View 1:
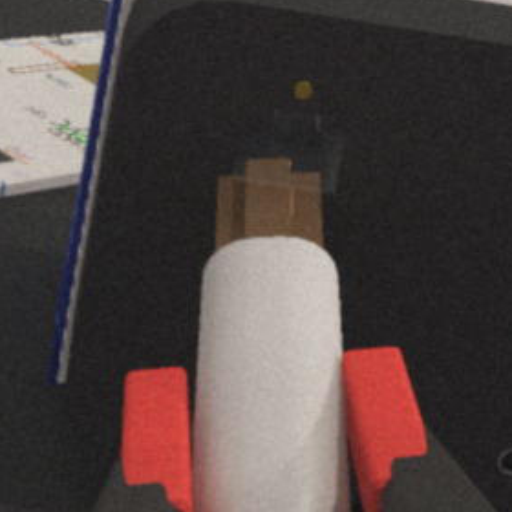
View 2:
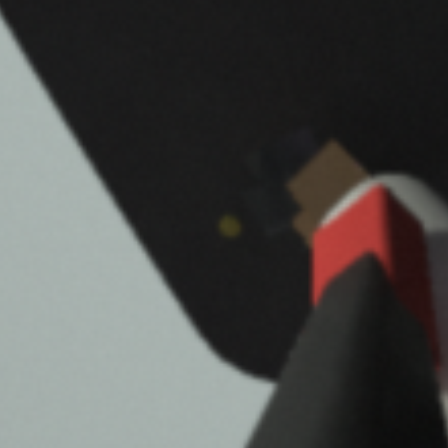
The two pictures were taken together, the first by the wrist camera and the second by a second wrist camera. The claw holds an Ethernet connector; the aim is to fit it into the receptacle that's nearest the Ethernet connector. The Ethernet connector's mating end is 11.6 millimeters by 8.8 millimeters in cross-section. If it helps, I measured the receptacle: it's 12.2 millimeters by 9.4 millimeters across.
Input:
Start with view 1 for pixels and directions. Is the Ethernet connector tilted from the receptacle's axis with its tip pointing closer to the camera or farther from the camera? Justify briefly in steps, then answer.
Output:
If it were straight, the Ethernet connector would be seen about 24° from end-on
It's seen about 38° from end-on
Its back end leans 38 - 24 = 14° farther from the camera, so its tip points closer to the camera
So: Closer

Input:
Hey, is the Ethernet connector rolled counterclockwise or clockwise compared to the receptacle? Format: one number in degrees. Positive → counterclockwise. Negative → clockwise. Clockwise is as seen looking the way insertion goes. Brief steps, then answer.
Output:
Across its tip, its midline runs from (220, 197) to (320, 193)
Matched to the receptacle, that would run from (221, 188) to (319, 203)
So it's rolled about 14° counterclockwise
So: 14

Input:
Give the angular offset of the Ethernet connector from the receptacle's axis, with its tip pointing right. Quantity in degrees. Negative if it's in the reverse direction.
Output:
6

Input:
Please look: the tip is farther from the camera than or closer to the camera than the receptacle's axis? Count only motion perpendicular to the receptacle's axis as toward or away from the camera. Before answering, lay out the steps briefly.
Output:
View 1: tip at (270, 195), receptacle at (289, 158)
View 2: tip at (346, 199), receptacle at (304, 190)
Let g be the gap along the axis, d the offset away from view 1's camera, and s the offset to the right in view 1
s ≈ -2.9 mm
In view 1 it looks 3.8 mm out along the axis: 0.38 g + 0.92 d + 0.02 s = 3.8
In view 2 it looks 1.0 mm out along the axis: 0.42 g - 0.66 d - 0.62 s = 1.0
Solving: g = 2.8 mm, d = 3.0 mm
So: Farther

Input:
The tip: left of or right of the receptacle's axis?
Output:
Left

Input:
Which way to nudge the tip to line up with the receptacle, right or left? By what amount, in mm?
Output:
2.9 mm right
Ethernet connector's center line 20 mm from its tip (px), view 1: (270, 314)
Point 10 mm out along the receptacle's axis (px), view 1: (296, 192)
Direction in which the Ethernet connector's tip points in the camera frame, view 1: [-0.04, -0.46, 0.89]
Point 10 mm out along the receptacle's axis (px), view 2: (305, 233)
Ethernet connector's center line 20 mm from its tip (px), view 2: (406, 266)
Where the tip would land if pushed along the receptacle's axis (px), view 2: (345, 187)
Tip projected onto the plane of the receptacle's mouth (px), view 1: (269, 186)

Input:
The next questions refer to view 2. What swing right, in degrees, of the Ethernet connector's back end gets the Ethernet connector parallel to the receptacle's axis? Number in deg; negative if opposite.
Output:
-14

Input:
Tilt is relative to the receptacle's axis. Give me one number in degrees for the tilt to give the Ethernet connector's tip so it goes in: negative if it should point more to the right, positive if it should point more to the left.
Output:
-14°

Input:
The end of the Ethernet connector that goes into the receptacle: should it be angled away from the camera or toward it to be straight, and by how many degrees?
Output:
Toward the camera, 6°
